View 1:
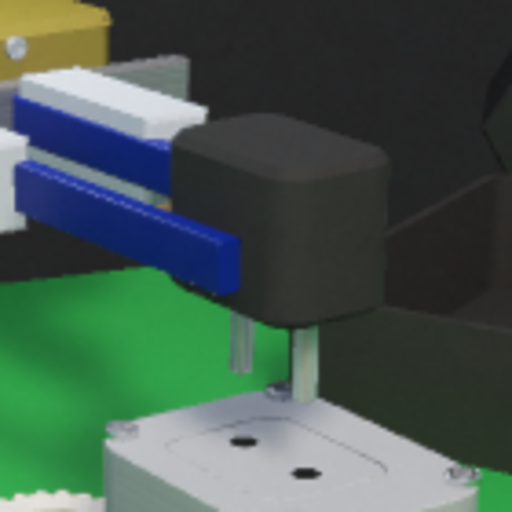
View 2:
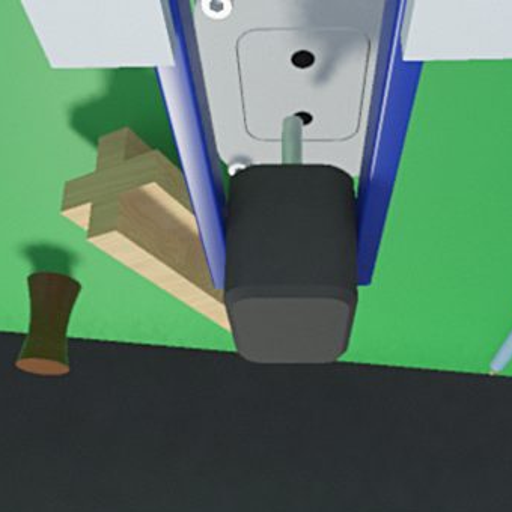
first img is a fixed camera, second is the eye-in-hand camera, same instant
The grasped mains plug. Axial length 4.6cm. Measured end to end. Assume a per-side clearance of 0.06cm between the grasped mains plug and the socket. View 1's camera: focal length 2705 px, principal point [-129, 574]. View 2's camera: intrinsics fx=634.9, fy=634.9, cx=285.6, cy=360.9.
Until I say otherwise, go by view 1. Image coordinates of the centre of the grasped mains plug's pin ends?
[272, 385]
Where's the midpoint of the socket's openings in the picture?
[274, 457]
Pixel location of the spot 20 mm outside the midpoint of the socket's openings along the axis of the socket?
[277, 356]
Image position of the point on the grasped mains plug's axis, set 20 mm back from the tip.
[274, 280]
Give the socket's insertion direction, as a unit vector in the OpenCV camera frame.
[0.03, 0.91, 0.41]
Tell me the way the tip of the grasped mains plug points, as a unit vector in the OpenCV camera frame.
[0.04, 0.91, 0.41]
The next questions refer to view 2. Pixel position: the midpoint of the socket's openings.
[302, 90]
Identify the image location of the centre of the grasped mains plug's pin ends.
[292, 149]
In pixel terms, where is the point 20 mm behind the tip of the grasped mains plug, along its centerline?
[292, 225]
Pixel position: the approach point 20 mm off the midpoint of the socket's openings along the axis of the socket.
[302, 162]
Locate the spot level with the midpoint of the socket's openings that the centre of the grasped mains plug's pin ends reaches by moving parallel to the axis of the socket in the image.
[293, 95]
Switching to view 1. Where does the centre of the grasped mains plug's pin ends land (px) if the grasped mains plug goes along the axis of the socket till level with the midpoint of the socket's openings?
[269, 462]
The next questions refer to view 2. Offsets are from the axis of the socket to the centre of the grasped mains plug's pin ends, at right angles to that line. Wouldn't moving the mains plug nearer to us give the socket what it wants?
Yes
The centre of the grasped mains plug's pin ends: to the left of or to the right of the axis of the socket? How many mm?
2.2 mm left
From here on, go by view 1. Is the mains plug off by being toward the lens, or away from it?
Toward the lens, 2.6 mm.
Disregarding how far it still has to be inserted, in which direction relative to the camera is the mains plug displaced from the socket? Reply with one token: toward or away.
toward
